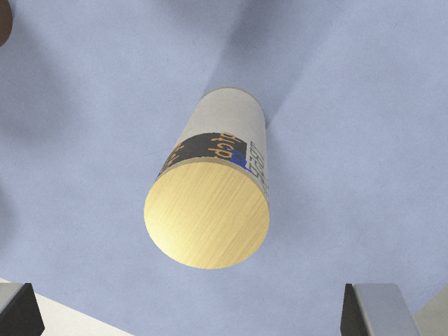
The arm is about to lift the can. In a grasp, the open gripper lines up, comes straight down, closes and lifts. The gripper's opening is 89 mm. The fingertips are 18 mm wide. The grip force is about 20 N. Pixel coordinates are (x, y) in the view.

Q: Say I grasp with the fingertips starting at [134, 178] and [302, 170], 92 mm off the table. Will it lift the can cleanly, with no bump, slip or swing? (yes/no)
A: yes
